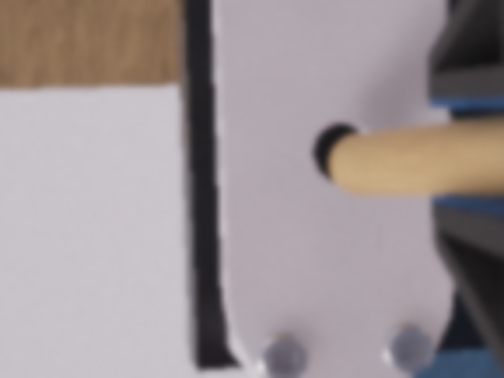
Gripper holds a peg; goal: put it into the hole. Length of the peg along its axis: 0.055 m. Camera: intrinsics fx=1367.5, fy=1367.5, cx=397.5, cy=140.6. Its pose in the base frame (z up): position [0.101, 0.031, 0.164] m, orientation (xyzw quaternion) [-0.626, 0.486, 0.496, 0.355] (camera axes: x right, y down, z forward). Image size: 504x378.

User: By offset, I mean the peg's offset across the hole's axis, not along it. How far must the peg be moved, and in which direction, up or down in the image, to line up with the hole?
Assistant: 1 mm up
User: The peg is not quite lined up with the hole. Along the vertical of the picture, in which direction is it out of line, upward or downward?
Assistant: Downward
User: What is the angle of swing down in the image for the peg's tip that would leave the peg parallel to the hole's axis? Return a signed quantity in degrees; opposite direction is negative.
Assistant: -4
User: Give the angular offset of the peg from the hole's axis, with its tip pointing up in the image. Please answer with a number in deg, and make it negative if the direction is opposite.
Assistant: -4
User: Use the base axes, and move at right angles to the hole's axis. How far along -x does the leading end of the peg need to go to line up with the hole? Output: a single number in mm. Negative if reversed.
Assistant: -1
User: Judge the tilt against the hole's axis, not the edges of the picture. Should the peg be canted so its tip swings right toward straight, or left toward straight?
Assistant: Right
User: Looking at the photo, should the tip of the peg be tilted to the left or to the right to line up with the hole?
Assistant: To the right.
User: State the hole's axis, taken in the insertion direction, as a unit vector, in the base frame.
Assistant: [-0.25, 0.97, 0.00]
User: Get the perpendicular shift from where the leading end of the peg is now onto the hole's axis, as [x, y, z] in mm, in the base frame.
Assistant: [0.9, 0.2, 0.1]
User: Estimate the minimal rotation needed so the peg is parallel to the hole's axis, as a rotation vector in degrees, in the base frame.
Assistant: [-5, -1, -4]
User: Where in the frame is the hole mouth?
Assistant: [344, 152]
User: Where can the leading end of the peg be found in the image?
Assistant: [359, 164]
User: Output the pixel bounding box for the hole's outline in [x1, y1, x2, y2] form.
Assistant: [314, 121, 373, 182]
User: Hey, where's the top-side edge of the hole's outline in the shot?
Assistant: [344, 121]
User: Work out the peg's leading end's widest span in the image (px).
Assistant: 61 px
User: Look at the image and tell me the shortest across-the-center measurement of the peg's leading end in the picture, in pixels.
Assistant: 58 px
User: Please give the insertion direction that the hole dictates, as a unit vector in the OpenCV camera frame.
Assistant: [-0.26, -0.03, 0.97]
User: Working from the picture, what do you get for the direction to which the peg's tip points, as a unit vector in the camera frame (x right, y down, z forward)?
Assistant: [-0.35, 0.04, 0.94]
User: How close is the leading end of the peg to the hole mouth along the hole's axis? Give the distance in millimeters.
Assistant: Can't tell exactly when looking along the axis: probably 1 to 16 mm. A look from the side would help.
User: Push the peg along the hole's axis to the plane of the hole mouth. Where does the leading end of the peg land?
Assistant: [345, 161]
